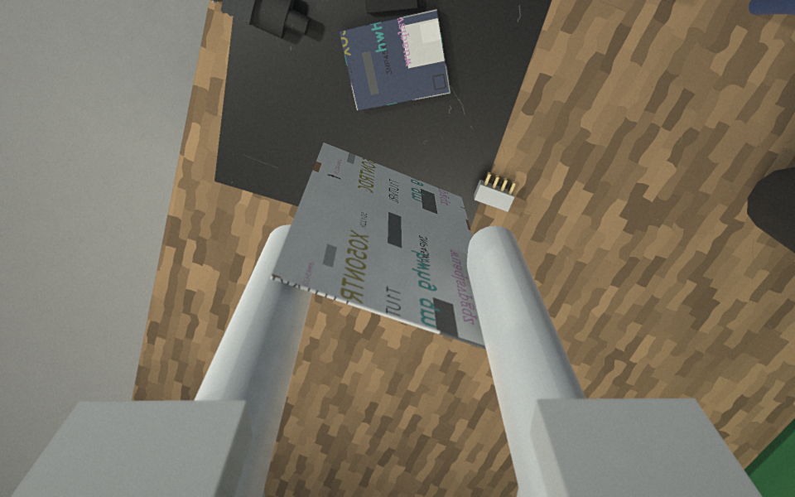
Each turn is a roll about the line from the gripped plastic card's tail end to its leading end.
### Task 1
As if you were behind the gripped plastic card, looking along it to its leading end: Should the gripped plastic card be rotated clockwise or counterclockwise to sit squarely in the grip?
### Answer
Counterclockwise
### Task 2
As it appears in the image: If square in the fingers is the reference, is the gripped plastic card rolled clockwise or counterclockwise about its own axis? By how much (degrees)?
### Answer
22.3° clockwise
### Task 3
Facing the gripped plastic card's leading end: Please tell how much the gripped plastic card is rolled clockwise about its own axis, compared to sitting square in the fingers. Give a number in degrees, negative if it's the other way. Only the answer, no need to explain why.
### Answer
-22.3
